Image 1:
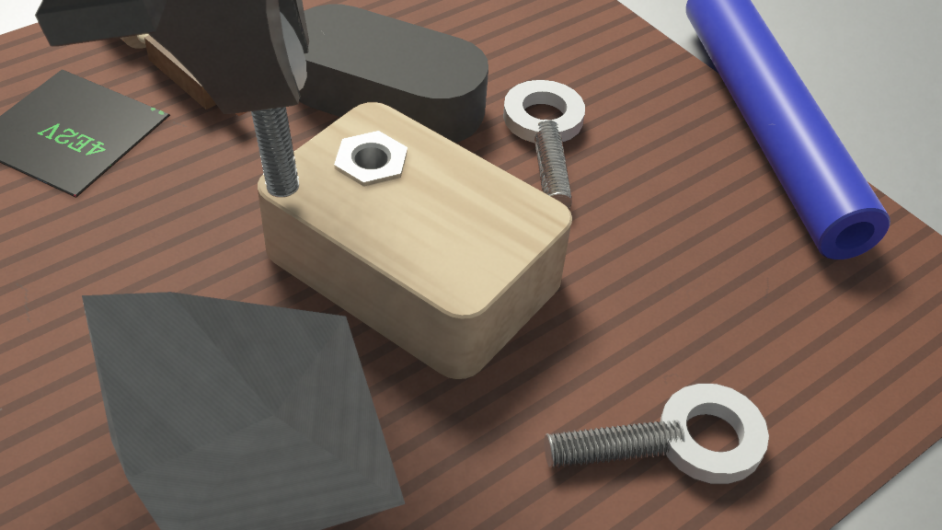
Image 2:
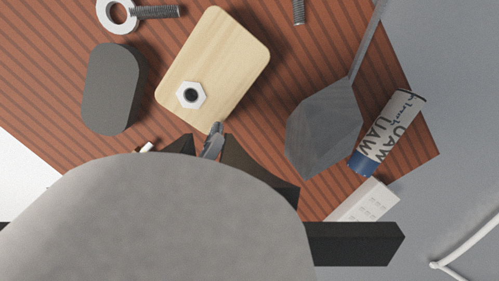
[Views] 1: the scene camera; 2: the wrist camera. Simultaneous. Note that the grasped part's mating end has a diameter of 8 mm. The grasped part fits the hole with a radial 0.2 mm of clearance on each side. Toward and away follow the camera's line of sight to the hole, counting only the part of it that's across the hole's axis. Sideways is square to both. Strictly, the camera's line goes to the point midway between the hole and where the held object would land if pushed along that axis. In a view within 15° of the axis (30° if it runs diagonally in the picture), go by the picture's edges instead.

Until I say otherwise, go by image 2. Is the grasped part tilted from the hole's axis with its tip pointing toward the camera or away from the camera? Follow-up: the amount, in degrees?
Toward, 5.1 degrees
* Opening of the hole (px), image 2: (191, 95)
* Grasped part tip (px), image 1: (283, 187)
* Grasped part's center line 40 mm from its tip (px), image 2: (207, 156)
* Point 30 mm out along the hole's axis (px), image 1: (368, 59)
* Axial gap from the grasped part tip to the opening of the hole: 3.7 mm
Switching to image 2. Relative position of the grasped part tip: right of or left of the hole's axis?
Right
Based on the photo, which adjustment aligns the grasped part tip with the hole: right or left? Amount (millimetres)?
Left, 24.5 mm
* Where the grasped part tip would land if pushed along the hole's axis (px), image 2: (218, 125)
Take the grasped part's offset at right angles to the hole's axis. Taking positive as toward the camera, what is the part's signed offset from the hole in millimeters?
-8.0 mm
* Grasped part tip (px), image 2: (218, 126)
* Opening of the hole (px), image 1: (371, 155)
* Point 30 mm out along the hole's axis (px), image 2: (179, 104)
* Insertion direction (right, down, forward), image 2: [-0.06, -0.36, 0.93]
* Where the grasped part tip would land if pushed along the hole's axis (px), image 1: (284, 198)
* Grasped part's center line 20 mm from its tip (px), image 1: (270, 120)
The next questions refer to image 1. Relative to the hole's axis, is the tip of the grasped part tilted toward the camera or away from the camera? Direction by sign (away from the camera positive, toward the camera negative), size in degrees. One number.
-3.8
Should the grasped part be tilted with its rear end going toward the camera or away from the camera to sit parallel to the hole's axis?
Toward
